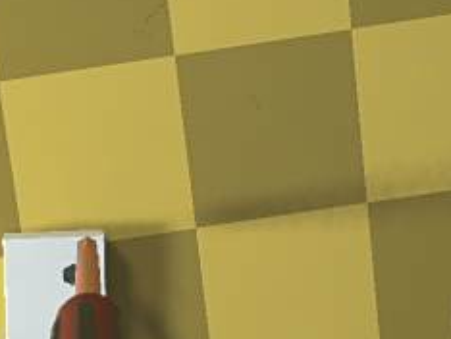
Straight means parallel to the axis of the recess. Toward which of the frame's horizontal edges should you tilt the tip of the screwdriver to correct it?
Toward the bottom edge

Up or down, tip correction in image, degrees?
Down 3.0°

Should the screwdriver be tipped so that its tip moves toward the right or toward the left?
Its tip should move toward the left.

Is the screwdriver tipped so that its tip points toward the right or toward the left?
Its tip points toward the right.

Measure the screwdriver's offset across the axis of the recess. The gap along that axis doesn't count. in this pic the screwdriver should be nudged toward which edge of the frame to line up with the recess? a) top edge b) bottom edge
b

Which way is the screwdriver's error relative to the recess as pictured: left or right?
Right

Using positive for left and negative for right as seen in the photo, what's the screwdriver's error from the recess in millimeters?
-3 mm

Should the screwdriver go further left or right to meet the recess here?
left
